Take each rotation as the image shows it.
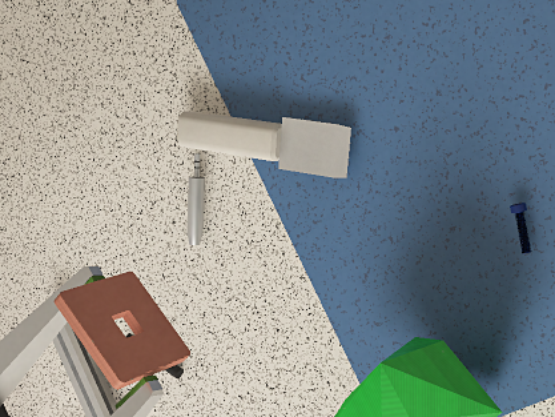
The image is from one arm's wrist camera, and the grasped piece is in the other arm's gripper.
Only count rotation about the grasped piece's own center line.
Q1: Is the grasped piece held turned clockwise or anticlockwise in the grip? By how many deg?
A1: Anticlockwise, 11°
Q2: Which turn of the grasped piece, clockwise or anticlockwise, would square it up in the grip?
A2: Clockwise
